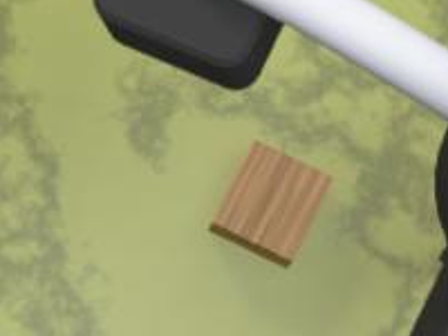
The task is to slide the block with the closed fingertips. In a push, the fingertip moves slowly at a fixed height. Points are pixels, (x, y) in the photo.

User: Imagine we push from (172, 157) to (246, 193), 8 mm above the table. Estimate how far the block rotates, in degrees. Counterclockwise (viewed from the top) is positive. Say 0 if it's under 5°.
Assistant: 0

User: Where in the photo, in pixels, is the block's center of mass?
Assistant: (270, 204)

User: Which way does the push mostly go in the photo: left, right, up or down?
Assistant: right
